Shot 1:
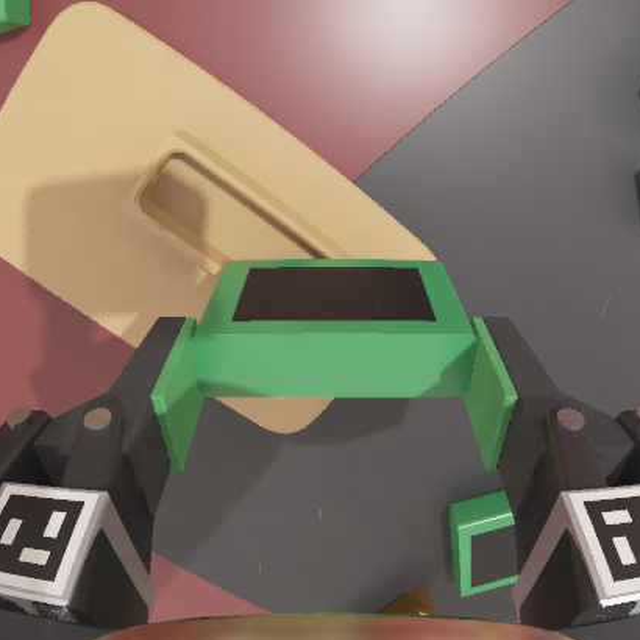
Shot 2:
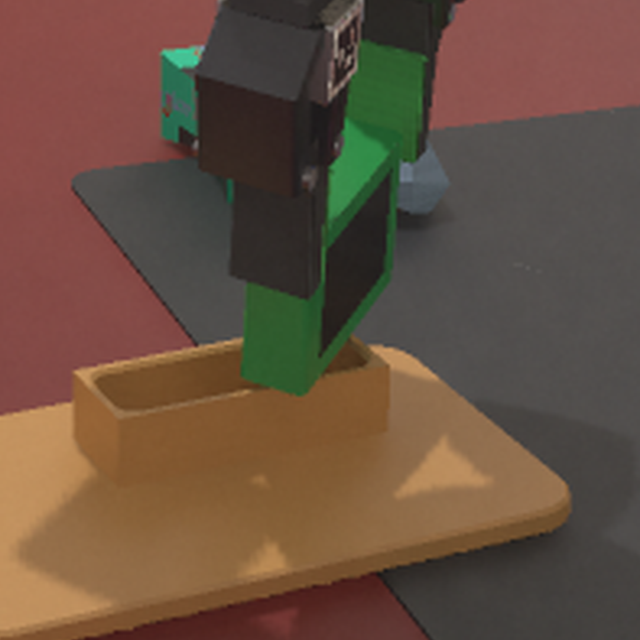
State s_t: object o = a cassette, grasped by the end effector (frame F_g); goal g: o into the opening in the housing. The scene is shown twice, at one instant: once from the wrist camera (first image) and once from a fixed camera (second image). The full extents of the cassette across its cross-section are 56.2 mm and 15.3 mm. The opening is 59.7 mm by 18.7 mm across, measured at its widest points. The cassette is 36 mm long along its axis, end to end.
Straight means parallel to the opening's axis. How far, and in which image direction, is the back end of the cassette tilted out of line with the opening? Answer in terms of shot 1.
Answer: 5° to the left

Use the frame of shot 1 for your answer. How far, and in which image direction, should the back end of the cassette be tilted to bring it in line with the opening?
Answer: 5° to the right

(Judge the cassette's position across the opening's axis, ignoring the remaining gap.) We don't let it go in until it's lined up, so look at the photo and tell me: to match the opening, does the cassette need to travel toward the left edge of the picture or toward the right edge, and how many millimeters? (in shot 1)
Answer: Toward the left edge, 22 mm

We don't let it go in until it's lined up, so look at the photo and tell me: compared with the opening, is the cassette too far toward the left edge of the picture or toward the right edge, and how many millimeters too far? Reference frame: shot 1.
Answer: Toward the right edge, 22 mm

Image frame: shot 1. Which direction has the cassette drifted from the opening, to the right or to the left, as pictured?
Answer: It has drifted to the right.

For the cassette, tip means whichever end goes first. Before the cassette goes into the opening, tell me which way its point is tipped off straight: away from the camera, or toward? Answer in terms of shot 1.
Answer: Toward

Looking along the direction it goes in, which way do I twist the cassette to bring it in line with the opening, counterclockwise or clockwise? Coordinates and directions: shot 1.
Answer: Twist it 41° clockwise.

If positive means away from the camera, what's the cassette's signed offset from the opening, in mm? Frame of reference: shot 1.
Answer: +11 mm

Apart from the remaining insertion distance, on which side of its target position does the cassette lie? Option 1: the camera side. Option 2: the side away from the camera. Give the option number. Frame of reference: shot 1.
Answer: 2

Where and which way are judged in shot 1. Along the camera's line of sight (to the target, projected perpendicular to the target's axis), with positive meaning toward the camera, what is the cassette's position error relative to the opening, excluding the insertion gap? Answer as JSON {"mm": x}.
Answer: {"mm": -11}
